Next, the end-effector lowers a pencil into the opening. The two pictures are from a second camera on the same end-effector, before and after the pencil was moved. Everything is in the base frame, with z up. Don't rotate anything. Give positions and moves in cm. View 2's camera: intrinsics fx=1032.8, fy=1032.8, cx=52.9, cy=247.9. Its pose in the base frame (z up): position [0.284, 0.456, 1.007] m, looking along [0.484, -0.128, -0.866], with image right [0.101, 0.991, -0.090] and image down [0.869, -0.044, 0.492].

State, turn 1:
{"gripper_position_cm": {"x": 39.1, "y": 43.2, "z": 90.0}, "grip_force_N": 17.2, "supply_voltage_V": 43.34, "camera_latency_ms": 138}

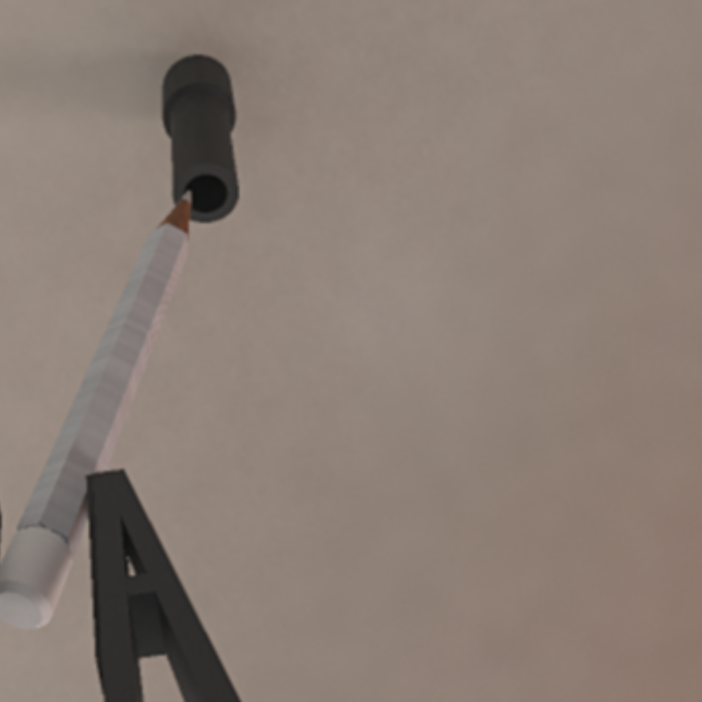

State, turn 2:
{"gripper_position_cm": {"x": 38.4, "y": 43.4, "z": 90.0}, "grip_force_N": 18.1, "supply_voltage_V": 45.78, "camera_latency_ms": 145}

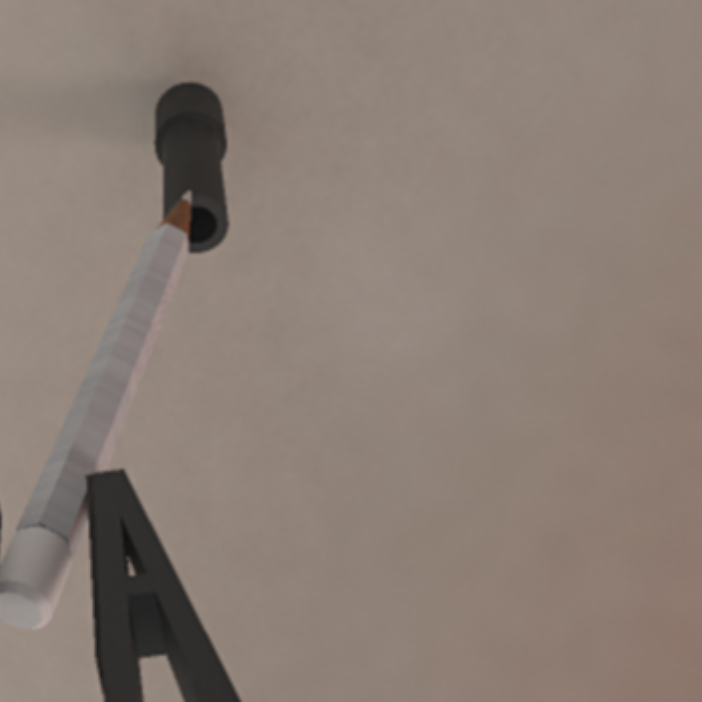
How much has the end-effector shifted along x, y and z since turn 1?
{"x": -0.7, "y": 0.2, "z": 0.0}
